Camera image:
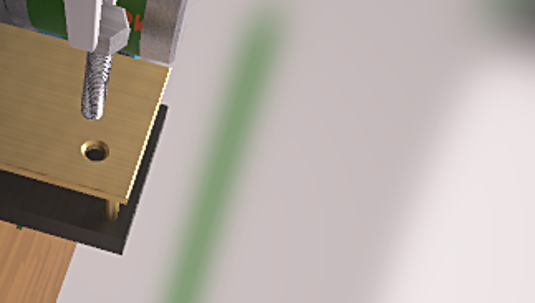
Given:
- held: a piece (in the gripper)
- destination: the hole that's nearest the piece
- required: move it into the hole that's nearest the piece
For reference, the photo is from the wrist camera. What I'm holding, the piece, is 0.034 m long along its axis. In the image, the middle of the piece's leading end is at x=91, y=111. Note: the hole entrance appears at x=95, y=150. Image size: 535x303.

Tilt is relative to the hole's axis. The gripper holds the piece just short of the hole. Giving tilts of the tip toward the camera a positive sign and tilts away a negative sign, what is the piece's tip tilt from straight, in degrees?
-11.6°
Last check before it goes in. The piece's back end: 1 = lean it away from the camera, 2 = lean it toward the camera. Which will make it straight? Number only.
1
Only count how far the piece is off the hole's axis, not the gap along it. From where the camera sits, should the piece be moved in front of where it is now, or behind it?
behind
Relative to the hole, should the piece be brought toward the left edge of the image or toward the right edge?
It should be brought toward the right edge.
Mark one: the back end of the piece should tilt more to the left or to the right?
left
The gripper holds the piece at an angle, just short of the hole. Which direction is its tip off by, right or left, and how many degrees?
Left, 2.5 degrees
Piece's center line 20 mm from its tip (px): x=99, y=61
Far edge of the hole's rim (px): x=96, y=142
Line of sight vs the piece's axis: 33.0°
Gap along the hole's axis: 27.8 mm
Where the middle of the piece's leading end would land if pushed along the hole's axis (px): x=87, y=177
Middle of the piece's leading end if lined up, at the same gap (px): x=101, y=82
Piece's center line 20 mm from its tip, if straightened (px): x=96, y=47
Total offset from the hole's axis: 10.8 mm
